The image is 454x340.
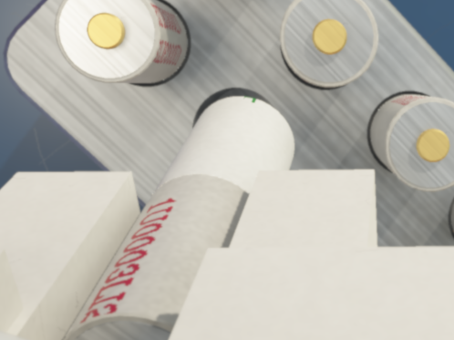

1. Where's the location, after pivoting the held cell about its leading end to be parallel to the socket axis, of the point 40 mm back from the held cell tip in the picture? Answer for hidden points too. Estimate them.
[212, 175]

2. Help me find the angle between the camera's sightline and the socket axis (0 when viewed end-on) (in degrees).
6°

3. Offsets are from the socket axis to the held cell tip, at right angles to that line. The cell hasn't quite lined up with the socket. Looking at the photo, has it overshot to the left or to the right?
It has overshot to the right.

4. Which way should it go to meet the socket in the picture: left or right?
Left

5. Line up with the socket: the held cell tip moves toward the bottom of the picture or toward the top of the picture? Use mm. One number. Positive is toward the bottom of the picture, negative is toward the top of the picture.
0

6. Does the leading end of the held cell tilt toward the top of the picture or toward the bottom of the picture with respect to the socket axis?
Up

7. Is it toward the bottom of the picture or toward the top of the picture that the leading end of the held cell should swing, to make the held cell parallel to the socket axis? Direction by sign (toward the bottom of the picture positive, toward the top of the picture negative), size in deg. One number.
+20

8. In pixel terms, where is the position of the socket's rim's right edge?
[281, 131]

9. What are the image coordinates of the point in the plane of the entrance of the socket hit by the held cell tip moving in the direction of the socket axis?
[256, 130]

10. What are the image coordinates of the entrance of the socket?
[237, 132]

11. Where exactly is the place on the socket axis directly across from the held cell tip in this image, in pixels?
[221, 144]

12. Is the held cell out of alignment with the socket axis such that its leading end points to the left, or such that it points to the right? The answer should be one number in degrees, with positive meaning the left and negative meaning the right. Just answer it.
-7

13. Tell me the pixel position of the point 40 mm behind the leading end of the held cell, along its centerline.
[169, 311]

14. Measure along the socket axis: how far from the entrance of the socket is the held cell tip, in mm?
Unclear when looking along the axis: about 20 to 35 mm. A look from the side would help.

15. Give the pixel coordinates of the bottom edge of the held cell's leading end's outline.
[250, 186]

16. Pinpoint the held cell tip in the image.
[245, 142]

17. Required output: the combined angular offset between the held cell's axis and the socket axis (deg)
22°
